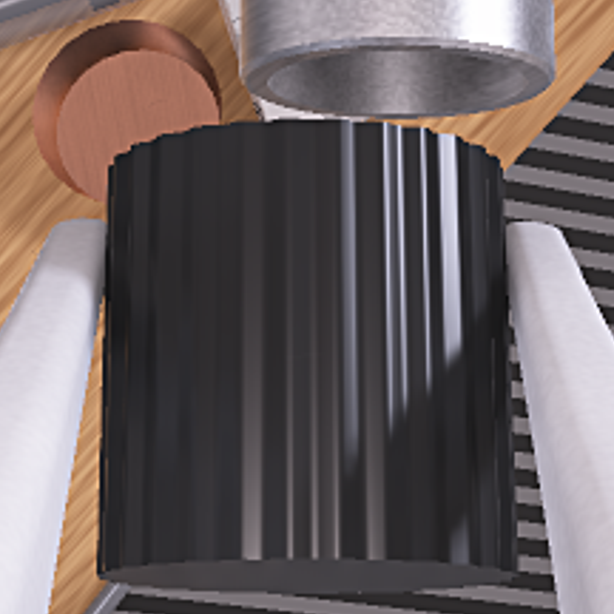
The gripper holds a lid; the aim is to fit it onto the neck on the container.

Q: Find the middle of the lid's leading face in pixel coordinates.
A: (305, 174)

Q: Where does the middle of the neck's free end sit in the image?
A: (396, 84)

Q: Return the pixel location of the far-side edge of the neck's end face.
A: (393, 119)

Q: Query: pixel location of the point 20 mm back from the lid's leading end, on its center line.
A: (306, 431)

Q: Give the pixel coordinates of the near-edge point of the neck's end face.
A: (400, 44)

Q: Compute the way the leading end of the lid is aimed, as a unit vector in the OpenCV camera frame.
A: [0.00, -0.94, 0.34]

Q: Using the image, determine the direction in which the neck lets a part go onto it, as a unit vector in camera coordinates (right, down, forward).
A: [0.01, -0.96, 0.29]

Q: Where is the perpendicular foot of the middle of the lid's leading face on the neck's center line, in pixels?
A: (397, 172)

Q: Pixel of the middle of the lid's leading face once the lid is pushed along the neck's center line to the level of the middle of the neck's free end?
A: (305, 86)

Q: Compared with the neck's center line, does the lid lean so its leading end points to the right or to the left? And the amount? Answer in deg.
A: left, 1 deg

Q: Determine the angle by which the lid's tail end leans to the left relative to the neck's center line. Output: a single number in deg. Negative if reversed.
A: -1

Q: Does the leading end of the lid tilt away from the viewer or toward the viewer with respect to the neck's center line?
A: away

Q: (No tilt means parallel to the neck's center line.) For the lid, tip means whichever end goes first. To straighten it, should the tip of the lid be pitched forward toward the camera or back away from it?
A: The tip should be pitched forward toward the camera.

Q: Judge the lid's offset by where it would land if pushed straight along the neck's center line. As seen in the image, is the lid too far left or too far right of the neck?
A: Too far left
